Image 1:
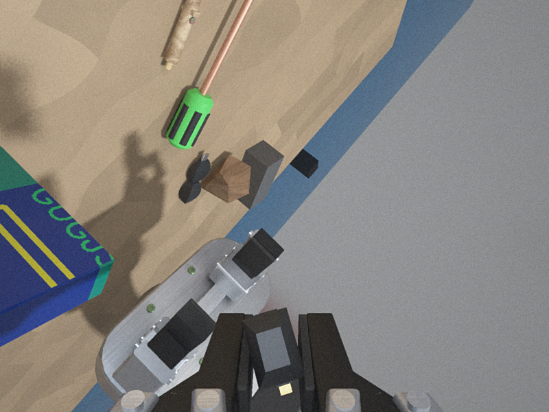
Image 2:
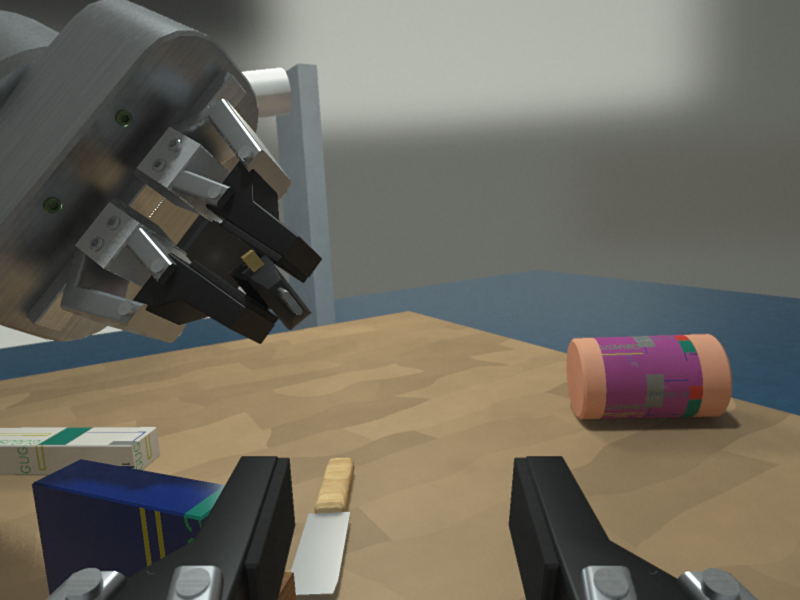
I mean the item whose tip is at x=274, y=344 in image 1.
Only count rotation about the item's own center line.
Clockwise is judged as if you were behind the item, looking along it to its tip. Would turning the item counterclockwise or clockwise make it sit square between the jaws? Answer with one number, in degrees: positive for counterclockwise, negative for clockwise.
-16
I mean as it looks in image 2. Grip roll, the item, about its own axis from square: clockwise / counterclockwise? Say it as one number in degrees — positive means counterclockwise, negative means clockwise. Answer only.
-16
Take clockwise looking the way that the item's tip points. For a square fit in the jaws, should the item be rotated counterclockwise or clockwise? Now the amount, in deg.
16° clockwise
